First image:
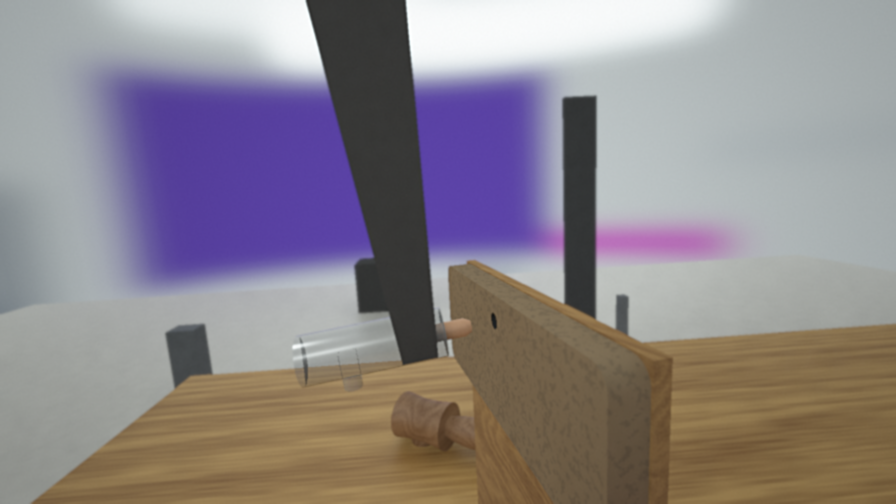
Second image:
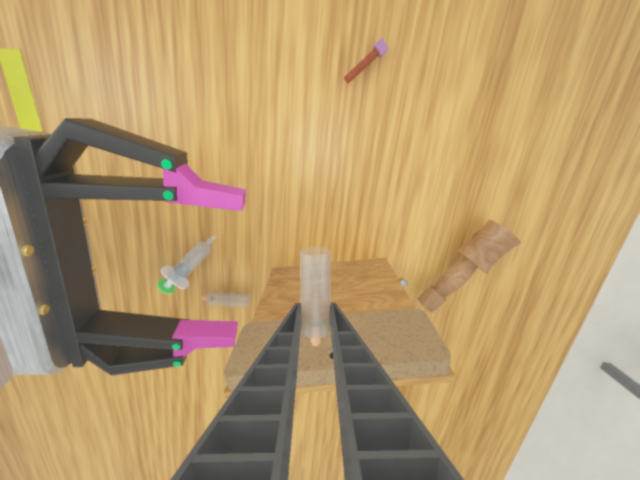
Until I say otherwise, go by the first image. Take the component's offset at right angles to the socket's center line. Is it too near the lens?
Yes

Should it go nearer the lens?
No

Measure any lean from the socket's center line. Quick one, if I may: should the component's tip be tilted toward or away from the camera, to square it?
Away

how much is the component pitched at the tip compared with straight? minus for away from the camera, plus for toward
+7°

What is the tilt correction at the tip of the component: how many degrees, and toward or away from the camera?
7° away from the camera

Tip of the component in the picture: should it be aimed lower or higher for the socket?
lower
